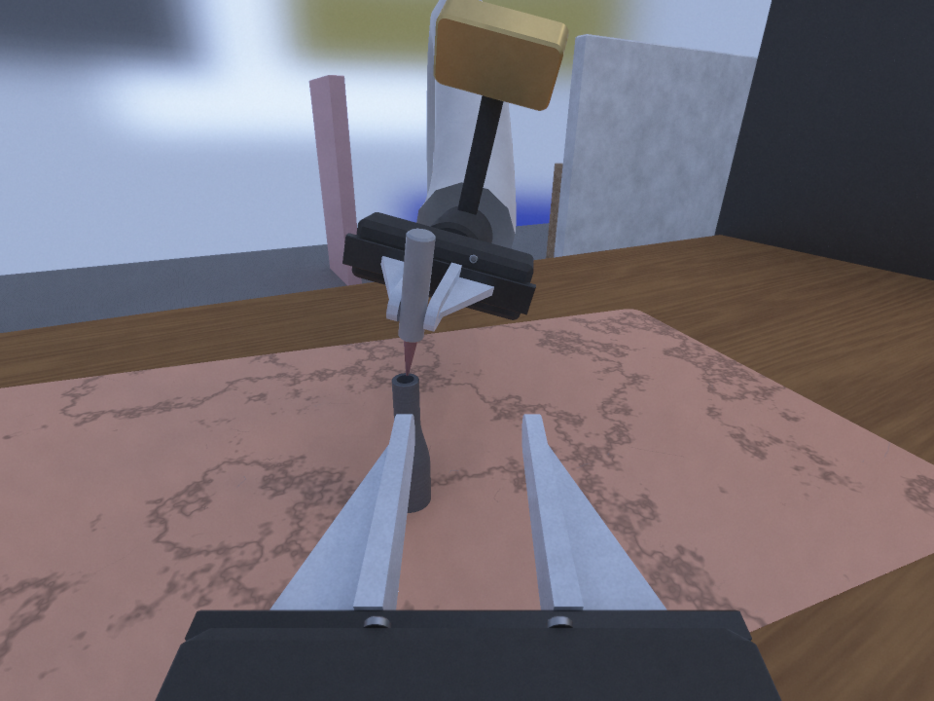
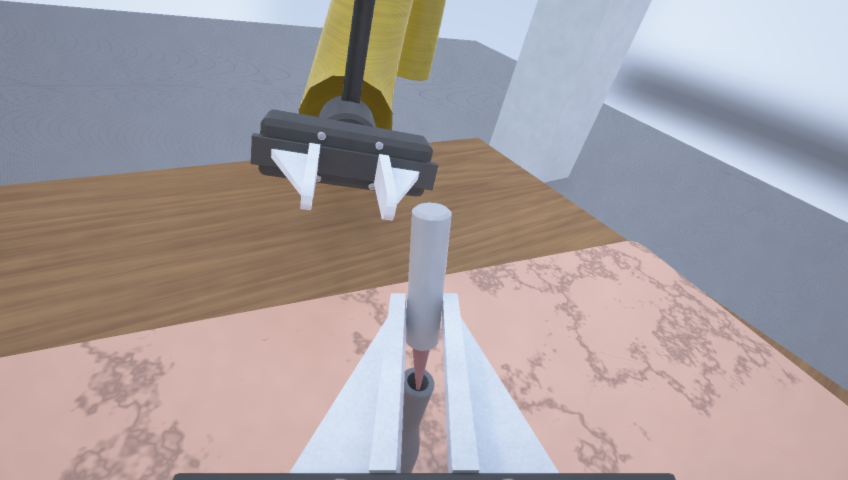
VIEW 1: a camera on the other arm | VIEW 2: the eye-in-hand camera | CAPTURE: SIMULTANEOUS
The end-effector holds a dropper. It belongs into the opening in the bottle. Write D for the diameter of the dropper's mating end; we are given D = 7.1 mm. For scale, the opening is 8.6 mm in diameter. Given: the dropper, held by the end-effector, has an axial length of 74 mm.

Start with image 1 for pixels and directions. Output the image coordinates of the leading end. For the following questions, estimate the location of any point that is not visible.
x=407, y=374
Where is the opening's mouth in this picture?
x=405, y=379
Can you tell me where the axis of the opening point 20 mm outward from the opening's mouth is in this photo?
x=403, y=341
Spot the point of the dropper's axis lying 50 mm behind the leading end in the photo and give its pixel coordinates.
x=416, y=285
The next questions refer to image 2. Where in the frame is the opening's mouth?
x=418, y=381
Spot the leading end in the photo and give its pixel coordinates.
x=418, y=388
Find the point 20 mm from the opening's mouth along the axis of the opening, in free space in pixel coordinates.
x=429, y=348
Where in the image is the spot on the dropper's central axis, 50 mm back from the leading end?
x=426, y=276
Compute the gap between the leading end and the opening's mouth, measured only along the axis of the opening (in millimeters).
0.5 mm
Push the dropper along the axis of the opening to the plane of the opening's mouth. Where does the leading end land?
x=417, y=389
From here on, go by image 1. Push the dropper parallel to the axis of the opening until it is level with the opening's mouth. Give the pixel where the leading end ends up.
x=407, y=375
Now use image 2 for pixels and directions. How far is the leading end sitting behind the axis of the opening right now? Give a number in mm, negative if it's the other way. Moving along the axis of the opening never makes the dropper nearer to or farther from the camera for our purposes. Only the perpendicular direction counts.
-3.4
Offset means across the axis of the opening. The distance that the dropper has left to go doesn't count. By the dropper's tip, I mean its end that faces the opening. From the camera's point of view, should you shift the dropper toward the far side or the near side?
The far side
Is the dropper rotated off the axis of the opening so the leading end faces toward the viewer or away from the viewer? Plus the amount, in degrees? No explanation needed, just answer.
Toward, 6°
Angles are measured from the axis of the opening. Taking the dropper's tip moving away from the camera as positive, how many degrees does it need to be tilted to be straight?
6°
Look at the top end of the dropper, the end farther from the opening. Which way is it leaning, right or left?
Left
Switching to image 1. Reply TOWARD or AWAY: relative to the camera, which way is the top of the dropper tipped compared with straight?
TOWARD
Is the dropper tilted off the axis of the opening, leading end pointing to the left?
Yes
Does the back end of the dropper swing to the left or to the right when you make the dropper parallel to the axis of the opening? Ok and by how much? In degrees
Left, 6°
